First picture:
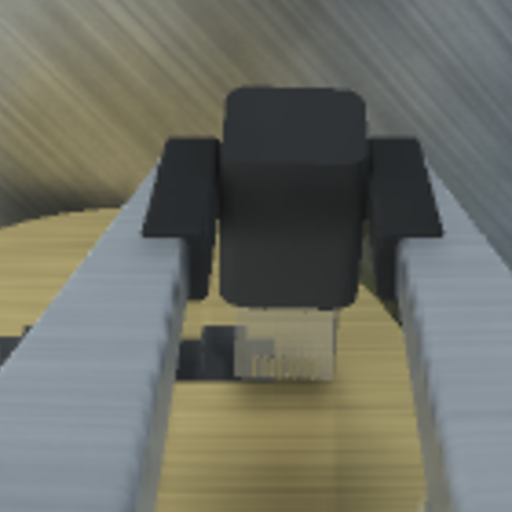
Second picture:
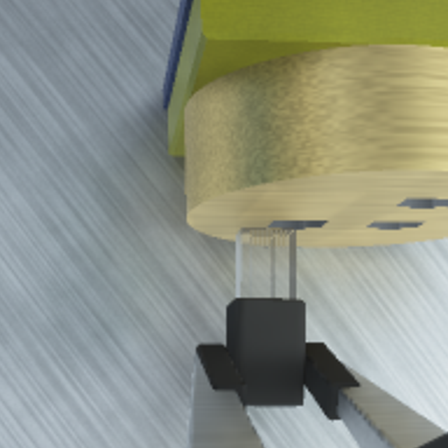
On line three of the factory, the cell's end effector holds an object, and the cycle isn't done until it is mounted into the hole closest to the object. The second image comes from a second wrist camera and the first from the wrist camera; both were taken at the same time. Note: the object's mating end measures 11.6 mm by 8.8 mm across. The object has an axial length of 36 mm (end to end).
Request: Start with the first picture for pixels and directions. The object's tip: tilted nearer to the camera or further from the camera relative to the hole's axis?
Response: Further

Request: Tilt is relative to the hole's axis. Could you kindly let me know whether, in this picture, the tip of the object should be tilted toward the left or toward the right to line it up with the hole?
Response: The tip should be tilted toward the right.

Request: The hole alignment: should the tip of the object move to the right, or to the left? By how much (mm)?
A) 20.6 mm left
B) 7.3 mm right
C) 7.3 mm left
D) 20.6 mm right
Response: C

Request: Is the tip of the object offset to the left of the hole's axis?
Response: No

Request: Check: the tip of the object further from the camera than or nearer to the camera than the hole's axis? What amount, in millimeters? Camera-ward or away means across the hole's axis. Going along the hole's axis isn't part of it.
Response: Nearer, 1.9 mm
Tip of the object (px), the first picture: (283, 359)
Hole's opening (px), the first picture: (223, 360)
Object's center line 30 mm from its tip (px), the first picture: (293, 169)
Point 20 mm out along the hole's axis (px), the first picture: (217, 237)
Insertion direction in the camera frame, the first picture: [0.00, 0.83, 0.56]
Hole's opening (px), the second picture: (297, 224)
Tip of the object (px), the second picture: (265, 231)
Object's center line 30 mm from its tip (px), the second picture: (264, 375)
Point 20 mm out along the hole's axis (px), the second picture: (300, 318)
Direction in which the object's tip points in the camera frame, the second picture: [0.04, -0.98, 0.20]
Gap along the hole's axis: 1.9 mm
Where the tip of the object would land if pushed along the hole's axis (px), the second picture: (265, 222)
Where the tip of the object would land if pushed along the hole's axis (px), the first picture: (283, 370)

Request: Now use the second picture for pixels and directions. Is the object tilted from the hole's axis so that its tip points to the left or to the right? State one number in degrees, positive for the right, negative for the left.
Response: 2

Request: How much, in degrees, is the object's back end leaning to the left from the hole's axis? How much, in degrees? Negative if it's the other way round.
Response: 2
